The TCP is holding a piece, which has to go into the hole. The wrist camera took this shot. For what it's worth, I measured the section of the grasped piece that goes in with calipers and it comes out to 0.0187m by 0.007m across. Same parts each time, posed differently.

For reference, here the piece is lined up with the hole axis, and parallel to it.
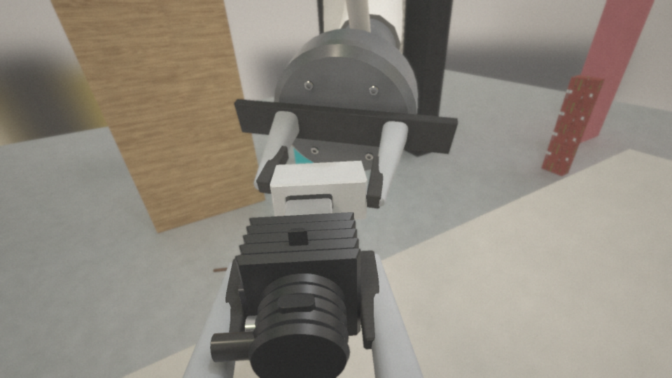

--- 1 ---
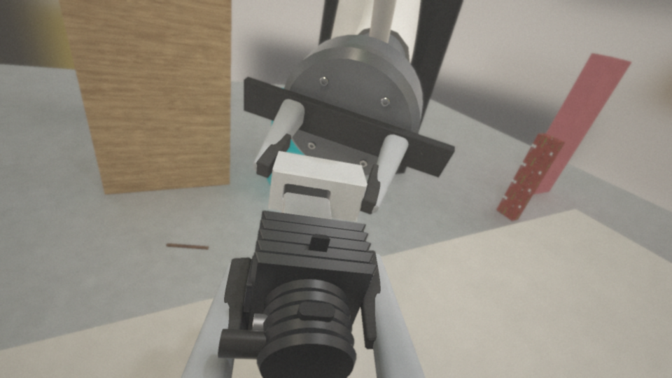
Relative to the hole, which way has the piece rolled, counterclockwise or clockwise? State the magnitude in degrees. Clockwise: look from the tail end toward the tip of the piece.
Clockwise, 1°
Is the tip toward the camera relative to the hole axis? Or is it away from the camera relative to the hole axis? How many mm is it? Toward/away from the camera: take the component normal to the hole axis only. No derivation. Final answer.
Away, 0.4 mm
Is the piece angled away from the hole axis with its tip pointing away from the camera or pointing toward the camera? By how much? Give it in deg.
Toward, 4°
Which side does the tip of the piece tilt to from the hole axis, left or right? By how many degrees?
Left, 3°
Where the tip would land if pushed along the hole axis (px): (306, 196)

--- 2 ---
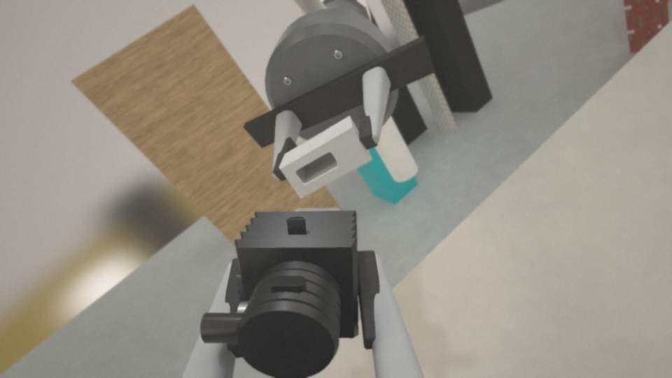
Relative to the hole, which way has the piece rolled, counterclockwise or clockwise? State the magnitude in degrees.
Clockwise, 28°
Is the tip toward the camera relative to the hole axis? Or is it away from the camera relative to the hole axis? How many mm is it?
Away, 11.9 mm
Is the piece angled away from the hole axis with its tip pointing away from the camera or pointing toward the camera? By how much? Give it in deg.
Away, 5°
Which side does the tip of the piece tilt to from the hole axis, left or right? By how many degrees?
Right, 4°
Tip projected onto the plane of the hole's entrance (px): (320, 191)

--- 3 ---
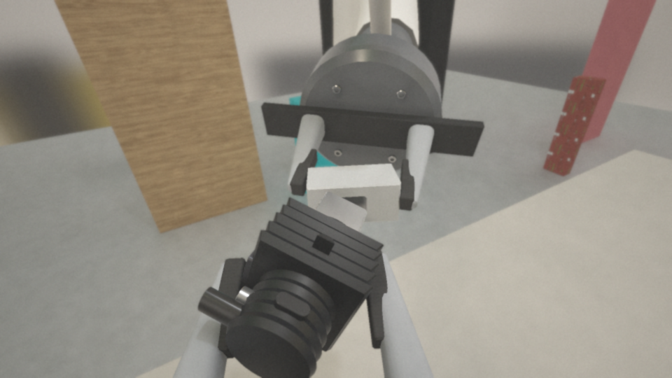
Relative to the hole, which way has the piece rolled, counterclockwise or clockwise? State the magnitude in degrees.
Clockwise, 23°
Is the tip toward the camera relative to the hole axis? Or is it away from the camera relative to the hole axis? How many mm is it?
Toward, 2.8 mm
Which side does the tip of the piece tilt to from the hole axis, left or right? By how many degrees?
Right, 19°
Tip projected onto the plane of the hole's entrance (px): (343, 200)
